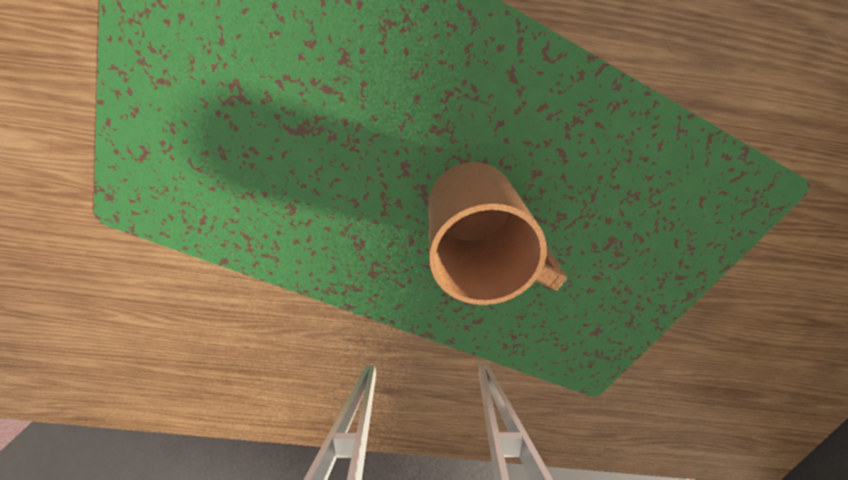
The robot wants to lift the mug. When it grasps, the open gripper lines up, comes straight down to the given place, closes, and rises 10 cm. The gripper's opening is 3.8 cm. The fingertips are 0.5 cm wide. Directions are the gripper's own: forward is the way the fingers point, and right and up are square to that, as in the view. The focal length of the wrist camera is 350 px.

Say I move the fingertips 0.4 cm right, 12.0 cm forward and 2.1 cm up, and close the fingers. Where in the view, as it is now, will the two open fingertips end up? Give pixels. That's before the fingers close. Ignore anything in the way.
(403, 197) and (462, 197)

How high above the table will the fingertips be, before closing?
6.6 cm

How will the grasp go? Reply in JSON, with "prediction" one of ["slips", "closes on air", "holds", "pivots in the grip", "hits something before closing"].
{"prediction": "hits something before closing"}

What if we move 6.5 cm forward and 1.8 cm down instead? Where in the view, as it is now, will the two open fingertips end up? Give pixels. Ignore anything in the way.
(392, 300) and (461, 300)

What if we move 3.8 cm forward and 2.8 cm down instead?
(389, 349) and (464, 349)
